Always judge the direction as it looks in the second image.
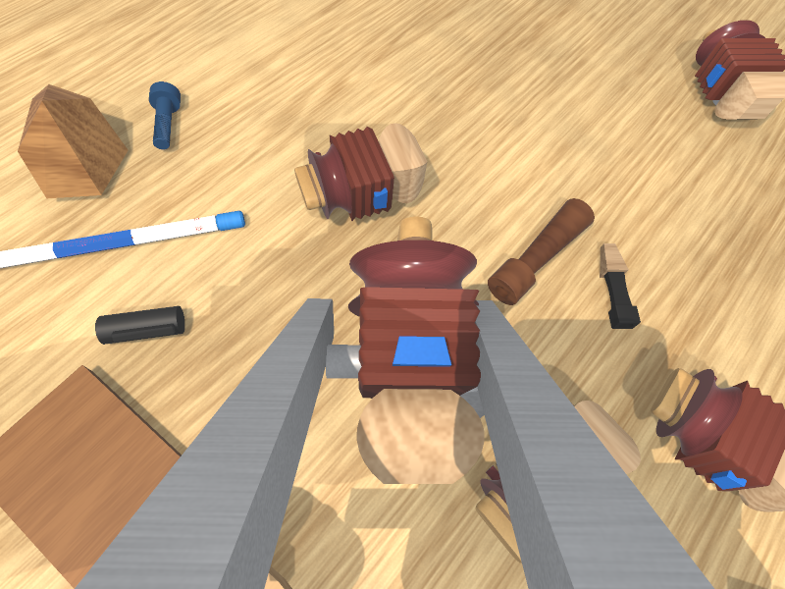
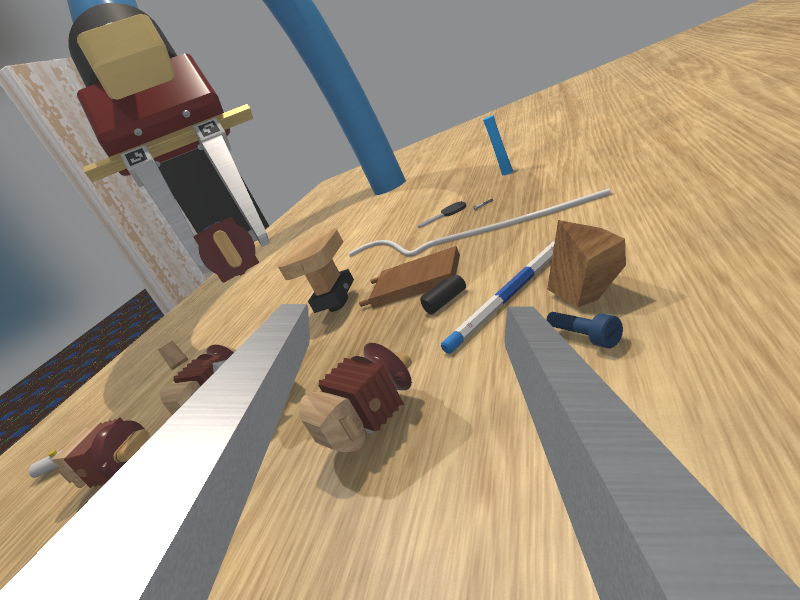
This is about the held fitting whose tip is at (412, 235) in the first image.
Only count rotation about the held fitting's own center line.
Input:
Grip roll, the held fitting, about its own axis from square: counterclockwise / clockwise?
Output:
Counterclockwise
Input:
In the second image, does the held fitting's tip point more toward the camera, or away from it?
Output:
Toward
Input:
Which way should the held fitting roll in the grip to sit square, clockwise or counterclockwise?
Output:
Clockwise
